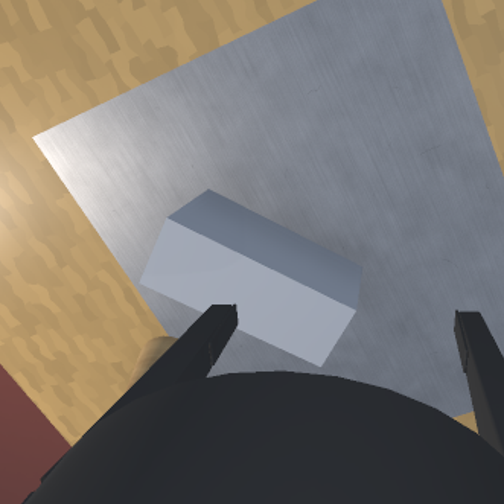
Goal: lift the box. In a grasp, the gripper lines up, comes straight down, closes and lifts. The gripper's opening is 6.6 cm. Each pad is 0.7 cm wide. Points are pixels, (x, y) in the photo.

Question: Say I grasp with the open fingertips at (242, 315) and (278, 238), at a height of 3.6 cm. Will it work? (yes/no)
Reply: yes
